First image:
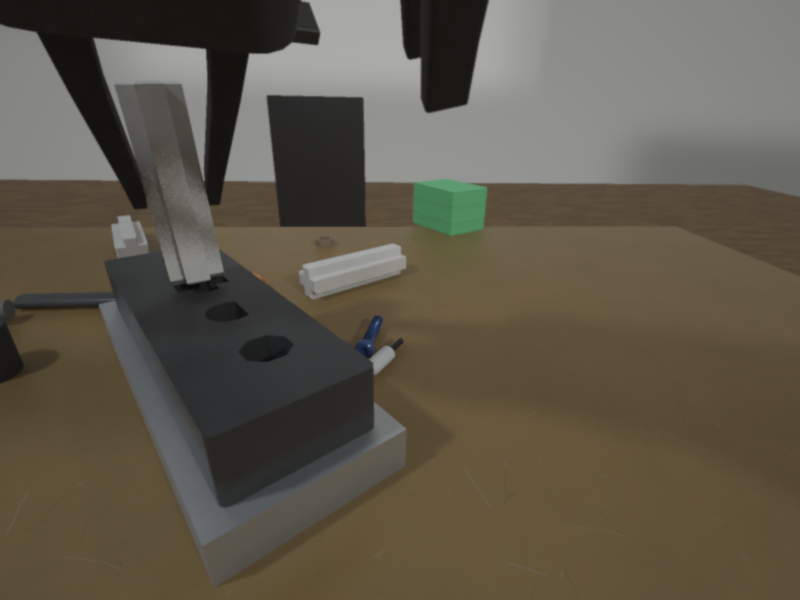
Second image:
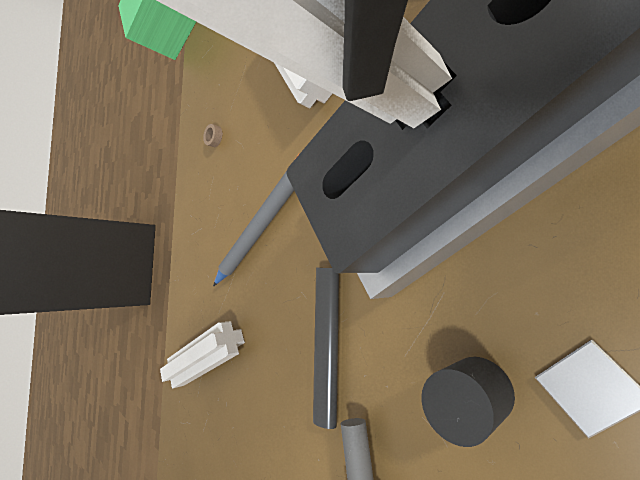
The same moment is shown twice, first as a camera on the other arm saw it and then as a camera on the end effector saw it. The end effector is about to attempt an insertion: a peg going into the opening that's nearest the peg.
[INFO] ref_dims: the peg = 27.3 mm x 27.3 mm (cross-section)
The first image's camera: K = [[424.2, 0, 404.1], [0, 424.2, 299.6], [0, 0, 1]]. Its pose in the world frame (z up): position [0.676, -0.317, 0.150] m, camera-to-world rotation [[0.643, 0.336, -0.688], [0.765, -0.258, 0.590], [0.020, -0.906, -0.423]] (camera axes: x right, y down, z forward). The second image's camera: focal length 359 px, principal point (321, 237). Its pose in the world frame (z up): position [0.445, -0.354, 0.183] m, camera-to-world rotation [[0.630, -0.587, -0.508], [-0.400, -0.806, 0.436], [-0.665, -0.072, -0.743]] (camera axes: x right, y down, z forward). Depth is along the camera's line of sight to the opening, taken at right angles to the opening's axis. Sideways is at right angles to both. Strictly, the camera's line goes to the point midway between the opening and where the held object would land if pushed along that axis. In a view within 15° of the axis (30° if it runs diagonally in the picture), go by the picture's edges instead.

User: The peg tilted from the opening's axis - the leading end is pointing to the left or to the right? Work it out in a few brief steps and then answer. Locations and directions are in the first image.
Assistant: Leading end at (197, 275)
50 mm back along its center line: (174, 185)
If it were straight, that would be at (179, 185)
The difference has a component of 4.8 px to the left
At about 2.16 px/mm, that's 4.8 / 2.16 = 2.2 mm
Its tail end leans asin(2.2 / 50) = 3° that way, so its leading end points to the right
So: Right
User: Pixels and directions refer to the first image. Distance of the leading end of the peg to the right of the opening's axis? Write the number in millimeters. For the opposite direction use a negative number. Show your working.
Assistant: Leading end at (197, 275), opening at (201, 283)
Gap along the axis ≈ 5.6 mm
Pushed straight in, it lands at (199, 284)
Its miss has a component of 2.2 px to the left
Scale that way ≈ 1.93 px/mm
Offset = 2.2 / 1.93 = 1.1 mm
So: -1.1
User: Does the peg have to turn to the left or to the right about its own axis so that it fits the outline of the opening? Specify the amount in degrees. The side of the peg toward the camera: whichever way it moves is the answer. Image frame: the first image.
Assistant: 12° right
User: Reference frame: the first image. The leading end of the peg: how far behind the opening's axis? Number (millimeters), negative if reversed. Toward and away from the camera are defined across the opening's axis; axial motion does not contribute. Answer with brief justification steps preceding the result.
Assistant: The first image: leading end at (197, 275), opening at (201, 283)
The second image: leading end at (415, 91), opening at (420, 94)
Let g be the gap along the axis, d the offset away from the first image's camera, and s the offset to the right in the first image
s ≈ -1.1 mm
In the first image it looks 5.2 mm out along the axis: 0.93 g + 0.36 d = 5.2
In the second image it looks 0.3 mm across the axis (down is positive): 0.93 d - 0.37 s = 0.3
Solving: g = 5.6 mm, d = -0.1 mm
So: -0.1
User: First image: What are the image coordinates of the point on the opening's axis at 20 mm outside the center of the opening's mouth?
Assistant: (194, 250)
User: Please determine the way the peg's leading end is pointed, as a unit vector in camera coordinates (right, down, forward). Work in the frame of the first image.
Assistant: [0.02, 0.90, 0.44]
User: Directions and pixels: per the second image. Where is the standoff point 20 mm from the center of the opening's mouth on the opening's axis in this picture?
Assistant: (394, 74)
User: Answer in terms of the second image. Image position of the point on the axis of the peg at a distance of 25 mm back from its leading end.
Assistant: (381, 66)
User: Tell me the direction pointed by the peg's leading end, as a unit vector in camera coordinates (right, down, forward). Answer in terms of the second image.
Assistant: [0.66, 0.03, 0.75]
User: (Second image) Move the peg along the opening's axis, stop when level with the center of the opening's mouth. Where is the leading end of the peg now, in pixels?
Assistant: (421, 96)
